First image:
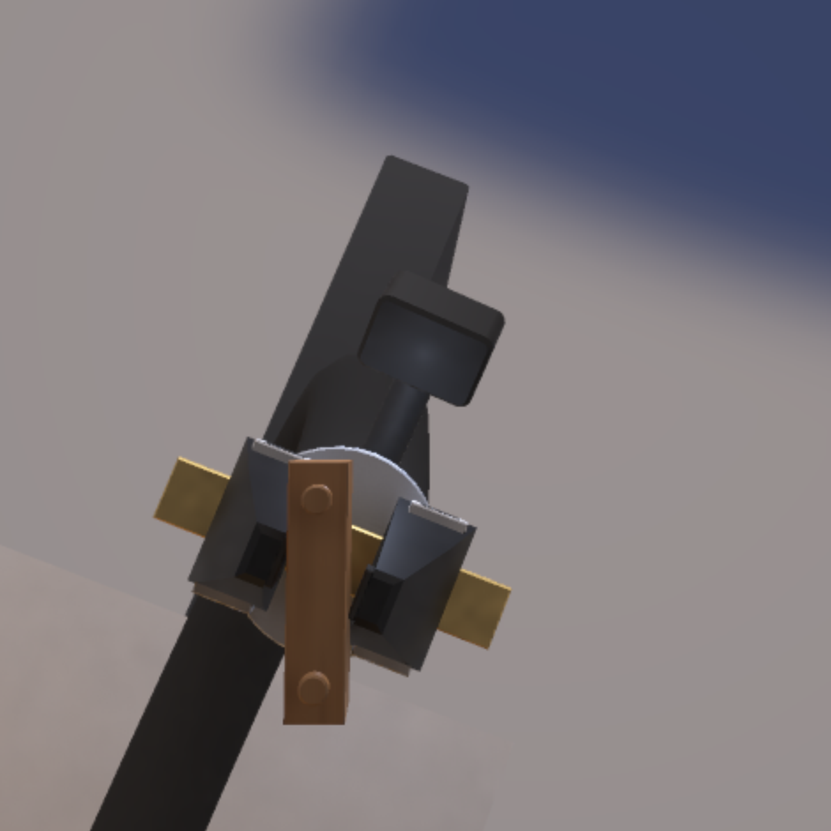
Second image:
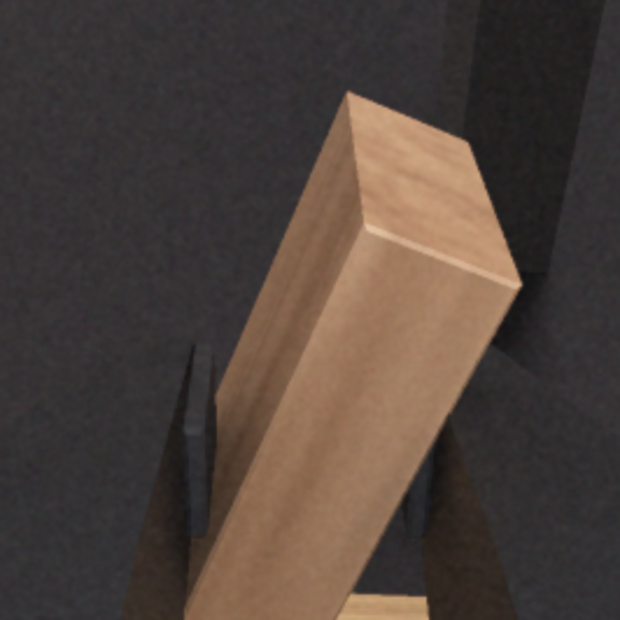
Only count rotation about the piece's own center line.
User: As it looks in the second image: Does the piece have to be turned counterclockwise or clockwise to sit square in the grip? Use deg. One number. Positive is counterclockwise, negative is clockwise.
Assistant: 21.4

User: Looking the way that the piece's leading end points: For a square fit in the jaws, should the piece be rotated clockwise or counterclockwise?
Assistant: Counterclockwise

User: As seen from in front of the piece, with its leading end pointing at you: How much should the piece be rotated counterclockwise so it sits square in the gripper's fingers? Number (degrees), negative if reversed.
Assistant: -21.4
